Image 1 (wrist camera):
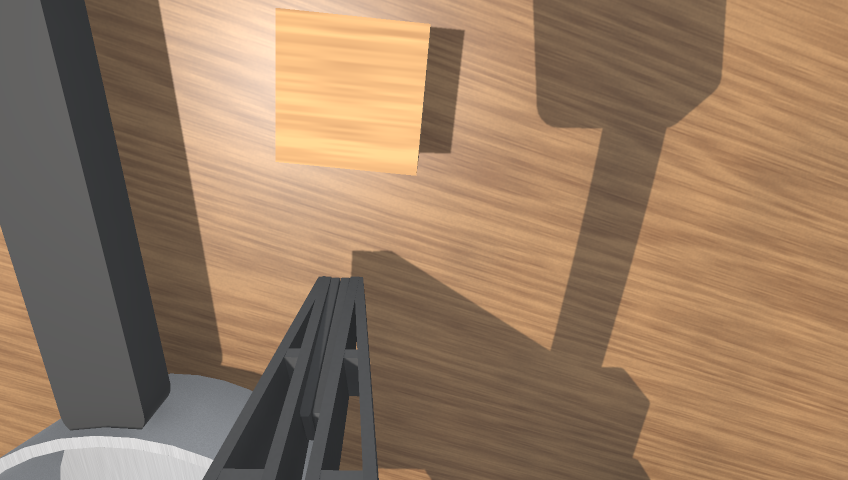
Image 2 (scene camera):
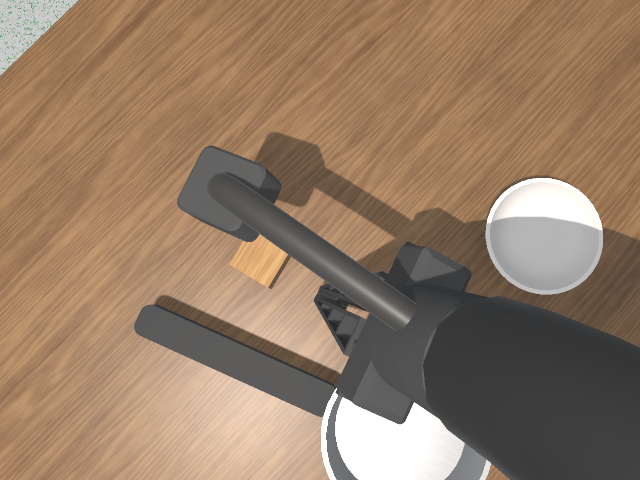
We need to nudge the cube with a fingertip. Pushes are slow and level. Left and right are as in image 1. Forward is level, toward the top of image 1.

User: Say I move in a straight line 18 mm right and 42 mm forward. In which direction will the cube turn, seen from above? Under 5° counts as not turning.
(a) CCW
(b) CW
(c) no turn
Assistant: a
